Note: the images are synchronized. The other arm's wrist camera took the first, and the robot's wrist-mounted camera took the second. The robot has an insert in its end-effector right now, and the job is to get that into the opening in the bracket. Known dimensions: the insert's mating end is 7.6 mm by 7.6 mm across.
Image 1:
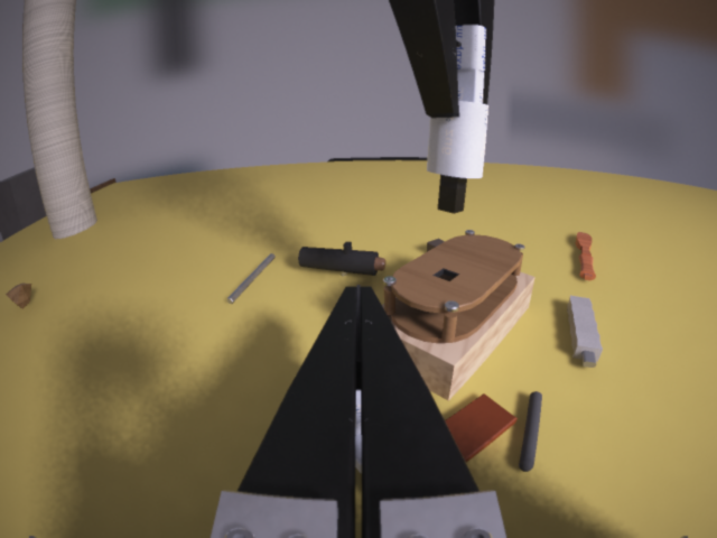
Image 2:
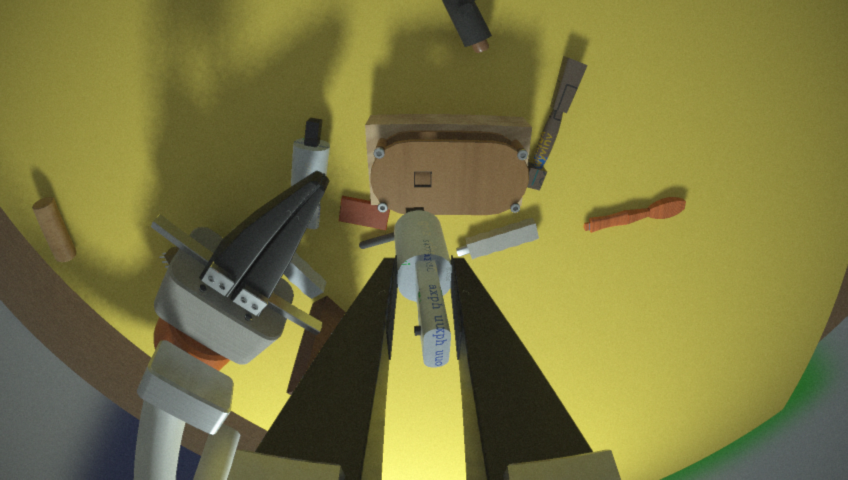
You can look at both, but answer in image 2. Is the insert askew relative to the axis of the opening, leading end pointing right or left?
Left

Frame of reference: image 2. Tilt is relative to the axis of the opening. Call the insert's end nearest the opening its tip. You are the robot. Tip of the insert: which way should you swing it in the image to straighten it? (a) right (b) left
a

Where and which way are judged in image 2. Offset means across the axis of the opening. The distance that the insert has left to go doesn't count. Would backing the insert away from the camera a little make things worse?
Yes

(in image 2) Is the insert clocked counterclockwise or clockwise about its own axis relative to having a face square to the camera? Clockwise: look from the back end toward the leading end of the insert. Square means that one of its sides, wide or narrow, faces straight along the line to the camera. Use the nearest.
Clockwise

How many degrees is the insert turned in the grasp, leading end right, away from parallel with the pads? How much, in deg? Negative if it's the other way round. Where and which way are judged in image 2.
-6
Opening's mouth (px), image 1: (446, 274)
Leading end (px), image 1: (450, 210)
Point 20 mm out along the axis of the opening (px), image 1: (449, 231)
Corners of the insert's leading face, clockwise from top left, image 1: (437, 209), (447, 207), (463, 211), (454, 214)
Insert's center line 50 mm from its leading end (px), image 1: (460, 80)
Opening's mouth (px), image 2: (422, 179)
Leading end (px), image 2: (414, 214)
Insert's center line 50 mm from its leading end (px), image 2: (428, 297)
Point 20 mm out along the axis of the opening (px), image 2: (422, 198)
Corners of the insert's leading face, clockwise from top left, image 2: (405, 207), (423, 206), (423, 221), (405, 222)
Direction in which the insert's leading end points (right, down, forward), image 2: [-0.11, -0.58, 0.81]
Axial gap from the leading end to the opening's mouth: 30.3 mm
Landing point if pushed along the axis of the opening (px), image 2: (416, 183)
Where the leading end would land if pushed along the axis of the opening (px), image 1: (446, 279)
